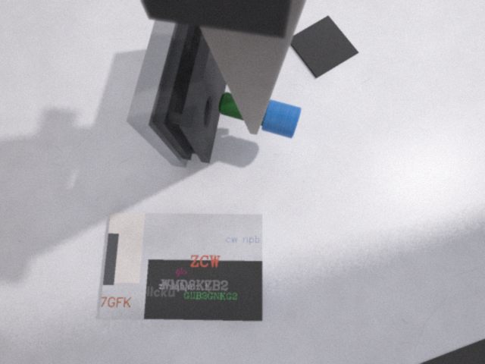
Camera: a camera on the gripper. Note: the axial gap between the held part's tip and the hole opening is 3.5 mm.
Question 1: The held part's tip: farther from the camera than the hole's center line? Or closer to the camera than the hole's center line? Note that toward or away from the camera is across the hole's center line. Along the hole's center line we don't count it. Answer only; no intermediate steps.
farther
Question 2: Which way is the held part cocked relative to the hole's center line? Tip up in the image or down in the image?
up
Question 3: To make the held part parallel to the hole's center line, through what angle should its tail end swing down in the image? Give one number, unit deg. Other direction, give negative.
-6
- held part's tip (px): [221, 102]
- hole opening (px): [208, 112]
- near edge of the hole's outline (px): [204, 112]
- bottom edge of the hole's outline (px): [206, 126]
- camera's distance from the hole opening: 14.8 cm
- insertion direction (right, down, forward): [-0.98, -0.17, 0.06]
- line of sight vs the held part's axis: 77°
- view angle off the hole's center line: 78°
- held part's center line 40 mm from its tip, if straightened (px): [292, 113]
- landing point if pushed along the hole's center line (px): [215, 101]
